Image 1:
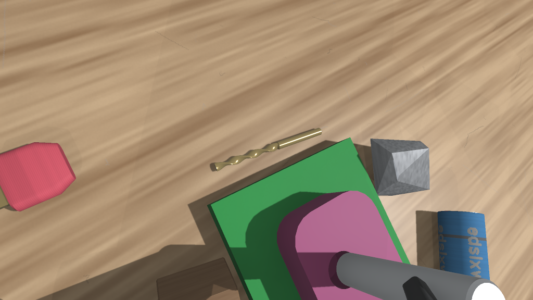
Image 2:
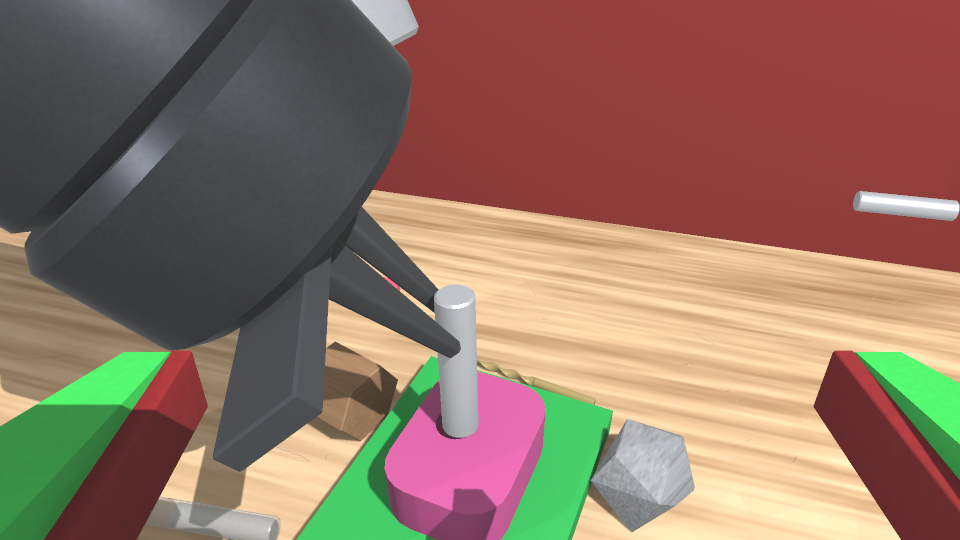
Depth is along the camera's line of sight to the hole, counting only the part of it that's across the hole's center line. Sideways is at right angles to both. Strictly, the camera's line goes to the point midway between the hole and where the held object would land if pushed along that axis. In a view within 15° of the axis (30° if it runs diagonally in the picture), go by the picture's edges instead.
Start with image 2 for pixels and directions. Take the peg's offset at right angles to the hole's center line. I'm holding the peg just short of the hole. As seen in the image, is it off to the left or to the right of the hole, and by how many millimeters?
To the right, 1.4 mm
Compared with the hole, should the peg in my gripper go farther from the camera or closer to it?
It should go farther from the camera.
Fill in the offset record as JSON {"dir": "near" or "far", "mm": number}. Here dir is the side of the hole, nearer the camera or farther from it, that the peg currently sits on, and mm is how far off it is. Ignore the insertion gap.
{"dir": "near", "mm": 1.4}
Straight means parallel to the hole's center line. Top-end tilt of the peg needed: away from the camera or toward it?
The top end needs tilting 2.5° toward the camera.
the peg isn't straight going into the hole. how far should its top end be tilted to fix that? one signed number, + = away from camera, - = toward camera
-2.5°
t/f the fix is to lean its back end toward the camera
true
